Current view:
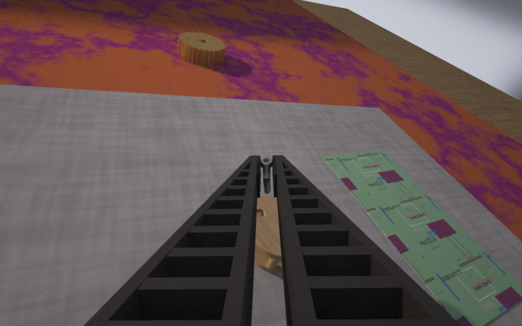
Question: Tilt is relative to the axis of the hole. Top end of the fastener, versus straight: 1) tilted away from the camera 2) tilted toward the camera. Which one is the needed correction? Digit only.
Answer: 1

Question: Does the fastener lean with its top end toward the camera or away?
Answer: toward

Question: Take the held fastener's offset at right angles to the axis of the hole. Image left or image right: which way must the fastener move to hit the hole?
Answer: Image right

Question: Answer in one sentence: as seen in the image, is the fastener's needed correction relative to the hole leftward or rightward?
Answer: Its needed correction is rightward.

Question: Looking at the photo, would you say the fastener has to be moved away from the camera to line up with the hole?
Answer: No

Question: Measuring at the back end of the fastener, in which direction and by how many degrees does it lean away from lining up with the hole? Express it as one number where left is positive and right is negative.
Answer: +15°
